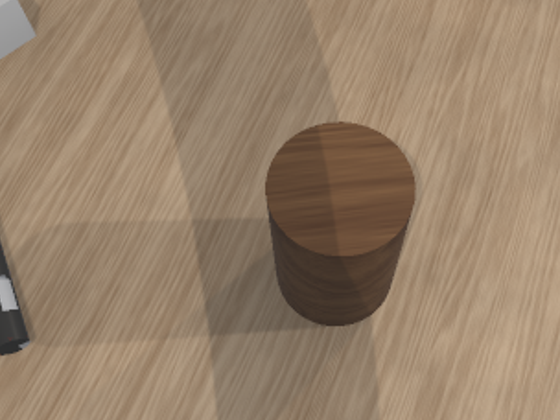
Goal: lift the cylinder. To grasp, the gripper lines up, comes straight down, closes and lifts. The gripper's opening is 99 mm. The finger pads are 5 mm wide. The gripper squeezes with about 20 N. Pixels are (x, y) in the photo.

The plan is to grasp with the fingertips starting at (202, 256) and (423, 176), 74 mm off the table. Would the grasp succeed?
Yes
